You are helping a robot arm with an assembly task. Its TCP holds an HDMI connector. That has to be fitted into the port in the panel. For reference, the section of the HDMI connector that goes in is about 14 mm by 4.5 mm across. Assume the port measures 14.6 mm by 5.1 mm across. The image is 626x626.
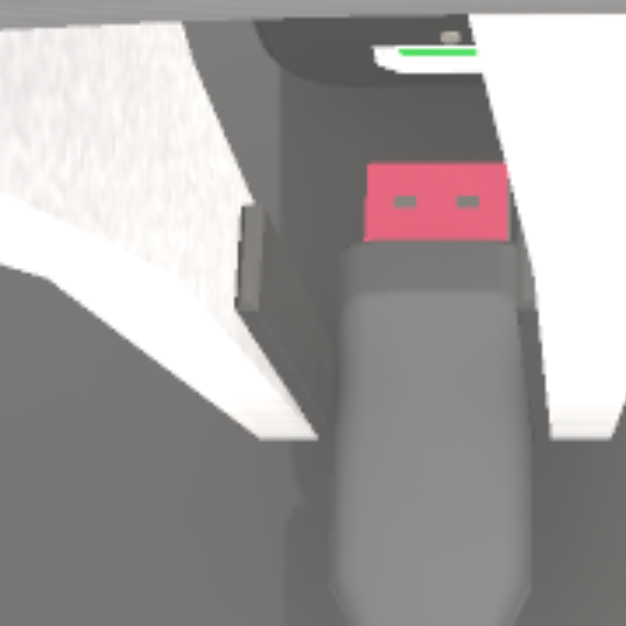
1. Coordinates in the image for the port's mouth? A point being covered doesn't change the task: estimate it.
(453, 59)

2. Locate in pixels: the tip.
(439, 170)

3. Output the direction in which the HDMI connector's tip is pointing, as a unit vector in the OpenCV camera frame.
[0.00, -0.97, 0.23]

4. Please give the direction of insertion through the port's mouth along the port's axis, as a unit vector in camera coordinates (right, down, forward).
[0.00, -0.97, 0.23]

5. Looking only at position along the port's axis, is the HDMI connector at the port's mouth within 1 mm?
No

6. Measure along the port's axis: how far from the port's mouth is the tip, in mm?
11.6 mm

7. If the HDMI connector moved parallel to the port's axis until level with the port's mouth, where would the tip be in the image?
(442, 66)

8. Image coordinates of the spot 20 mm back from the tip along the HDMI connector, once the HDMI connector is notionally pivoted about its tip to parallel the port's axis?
(434, 361)

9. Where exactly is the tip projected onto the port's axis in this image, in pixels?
(450, 163)

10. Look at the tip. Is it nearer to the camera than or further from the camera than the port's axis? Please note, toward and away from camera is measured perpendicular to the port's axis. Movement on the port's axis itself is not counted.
Further

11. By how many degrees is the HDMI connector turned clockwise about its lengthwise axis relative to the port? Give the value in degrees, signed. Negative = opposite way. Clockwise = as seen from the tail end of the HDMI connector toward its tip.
0
